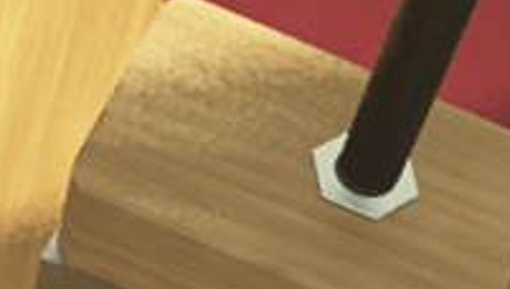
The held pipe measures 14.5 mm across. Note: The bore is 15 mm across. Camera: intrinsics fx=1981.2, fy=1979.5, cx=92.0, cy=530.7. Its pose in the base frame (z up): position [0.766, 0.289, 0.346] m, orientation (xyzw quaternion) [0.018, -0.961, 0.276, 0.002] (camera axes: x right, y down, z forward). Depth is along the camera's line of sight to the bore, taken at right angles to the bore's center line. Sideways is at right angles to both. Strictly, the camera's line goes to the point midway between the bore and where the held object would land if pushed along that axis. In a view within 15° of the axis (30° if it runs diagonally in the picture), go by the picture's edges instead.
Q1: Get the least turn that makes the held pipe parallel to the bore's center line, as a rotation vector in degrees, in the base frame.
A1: [0, 0, 0]

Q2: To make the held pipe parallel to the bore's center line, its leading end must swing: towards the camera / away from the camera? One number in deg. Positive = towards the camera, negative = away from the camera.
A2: 0

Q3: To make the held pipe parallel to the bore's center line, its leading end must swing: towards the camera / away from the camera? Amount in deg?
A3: 0 degrees

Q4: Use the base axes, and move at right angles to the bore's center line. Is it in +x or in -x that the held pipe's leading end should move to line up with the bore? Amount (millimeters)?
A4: -x, 2 mm

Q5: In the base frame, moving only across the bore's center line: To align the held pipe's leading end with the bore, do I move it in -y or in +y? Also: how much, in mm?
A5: -y, 6 mm

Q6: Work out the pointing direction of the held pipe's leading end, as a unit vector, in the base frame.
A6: [0.13, -0.05, -0.99]

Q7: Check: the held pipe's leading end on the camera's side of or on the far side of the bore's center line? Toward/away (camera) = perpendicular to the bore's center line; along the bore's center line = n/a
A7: Camera's side

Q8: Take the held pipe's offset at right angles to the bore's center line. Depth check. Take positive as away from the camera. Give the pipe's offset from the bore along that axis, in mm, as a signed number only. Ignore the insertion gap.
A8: -7

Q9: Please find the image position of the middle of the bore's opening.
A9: [366, 171]

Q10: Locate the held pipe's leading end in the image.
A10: [370, 165]

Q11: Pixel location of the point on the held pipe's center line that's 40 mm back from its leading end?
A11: [422, 40]

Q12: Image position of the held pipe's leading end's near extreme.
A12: [361, 188]

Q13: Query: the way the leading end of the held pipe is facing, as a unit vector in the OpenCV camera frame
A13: [-0.14, 0.48, 0.87]

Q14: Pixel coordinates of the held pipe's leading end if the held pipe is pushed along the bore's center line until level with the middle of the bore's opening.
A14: [358, 193]

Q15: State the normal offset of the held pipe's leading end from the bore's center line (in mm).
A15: 7 mm

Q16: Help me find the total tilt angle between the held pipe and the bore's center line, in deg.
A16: 0 degrees
